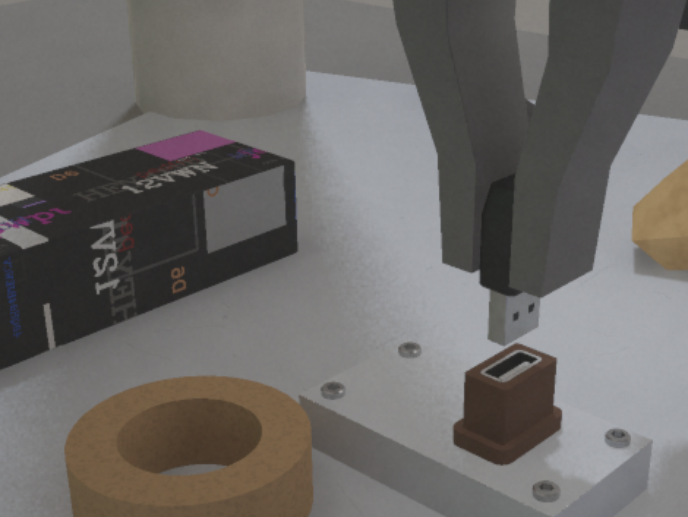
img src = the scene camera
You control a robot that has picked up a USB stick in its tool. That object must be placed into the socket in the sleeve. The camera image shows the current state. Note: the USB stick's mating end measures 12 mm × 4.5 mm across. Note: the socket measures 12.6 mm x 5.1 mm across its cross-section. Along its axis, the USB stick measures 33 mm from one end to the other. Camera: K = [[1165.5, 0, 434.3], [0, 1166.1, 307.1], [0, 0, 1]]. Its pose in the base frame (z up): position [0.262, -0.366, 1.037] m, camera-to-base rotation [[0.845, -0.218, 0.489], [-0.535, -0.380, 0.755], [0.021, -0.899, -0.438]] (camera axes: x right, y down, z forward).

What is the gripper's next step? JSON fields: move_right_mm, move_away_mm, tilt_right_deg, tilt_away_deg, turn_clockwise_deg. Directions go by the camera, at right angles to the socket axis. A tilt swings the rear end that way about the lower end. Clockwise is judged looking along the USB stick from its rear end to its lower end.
{"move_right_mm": 0.0, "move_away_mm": -0.2, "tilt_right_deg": 0, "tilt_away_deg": 0, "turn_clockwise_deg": 0}
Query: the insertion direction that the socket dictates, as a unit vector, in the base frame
[0.00, 0.00, -1.00]
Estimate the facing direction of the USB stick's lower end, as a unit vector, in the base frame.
[0.00, 0.00, -1.00]
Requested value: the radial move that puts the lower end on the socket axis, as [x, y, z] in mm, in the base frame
[-0.1, -0.1, 0.0]
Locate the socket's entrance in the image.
(511,365)
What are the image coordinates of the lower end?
(513,333)
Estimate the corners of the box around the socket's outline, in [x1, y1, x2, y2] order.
[483, 351, 538, 380]
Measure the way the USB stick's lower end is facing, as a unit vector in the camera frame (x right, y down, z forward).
[-0.02, 0.90, 0.44]
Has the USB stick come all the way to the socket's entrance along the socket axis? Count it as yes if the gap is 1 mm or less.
no
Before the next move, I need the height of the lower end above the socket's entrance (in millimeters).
7.5
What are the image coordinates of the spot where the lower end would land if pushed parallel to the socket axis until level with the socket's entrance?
(511,365)
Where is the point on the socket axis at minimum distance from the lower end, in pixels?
(513,334)
